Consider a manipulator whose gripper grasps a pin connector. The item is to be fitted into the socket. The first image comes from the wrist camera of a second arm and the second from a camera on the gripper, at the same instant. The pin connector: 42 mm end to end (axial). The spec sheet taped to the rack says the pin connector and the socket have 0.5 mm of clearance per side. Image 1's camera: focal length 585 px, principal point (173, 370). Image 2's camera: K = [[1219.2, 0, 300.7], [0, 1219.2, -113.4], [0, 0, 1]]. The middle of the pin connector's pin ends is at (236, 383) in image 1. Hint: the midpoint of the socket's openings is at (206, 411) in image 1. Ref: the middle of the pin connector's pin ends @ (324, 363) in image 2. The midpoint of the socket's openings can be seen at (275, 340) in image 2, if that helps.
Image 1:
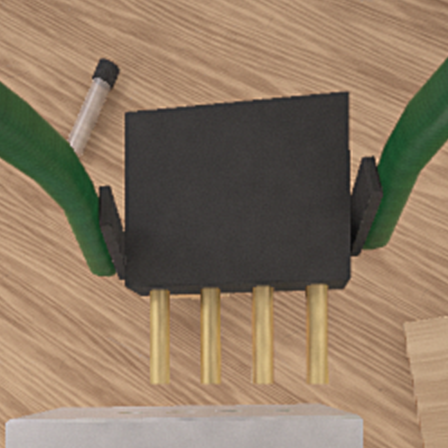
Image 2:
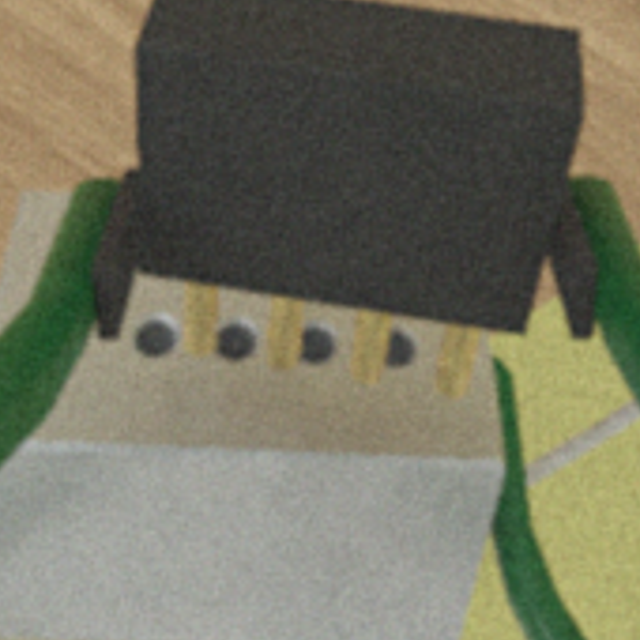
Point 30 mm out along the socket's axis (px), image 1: (203, 226)
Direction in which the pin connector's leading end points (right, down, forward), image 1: [0.00, 1.00, -0.02]
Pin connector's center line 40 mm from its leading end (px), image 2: (361, 50)
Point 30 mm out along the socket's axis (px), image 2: (285, 134)
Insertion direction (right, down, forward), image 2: [-0.04, 0.81, 0.59]
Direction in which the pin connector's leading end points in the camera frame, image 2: [-0.06, 0.82, 0.57]
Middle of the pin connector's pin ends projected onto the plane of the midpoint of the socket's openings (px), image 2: (321, 389)
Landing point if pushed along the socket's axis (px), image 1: (237, 413)
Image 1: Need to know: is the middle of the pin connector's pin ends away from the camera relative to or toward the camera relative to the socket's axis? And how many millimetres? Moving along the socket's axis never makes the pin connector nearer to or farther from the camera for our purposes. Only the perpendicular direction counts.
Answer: Toward, 5 mm
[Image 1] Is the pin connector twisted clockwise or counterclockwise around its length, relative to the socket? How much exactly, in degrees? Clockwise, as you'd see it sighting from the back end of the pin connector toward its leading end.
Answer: Clockwise, 7°
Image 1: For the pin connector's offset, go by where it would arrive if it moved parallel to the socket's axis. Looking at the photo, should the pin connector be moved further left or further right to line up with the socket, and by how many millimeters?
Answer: Further left, 5 mm
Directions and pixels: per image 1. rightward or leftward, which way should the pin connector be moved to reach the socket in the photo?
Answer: leftward
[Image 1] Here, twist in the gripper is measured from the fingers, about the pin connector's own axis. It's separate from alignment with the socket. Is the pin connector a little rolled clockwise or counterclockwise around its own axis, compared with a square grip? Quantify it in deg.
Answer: Clockwise, 7°
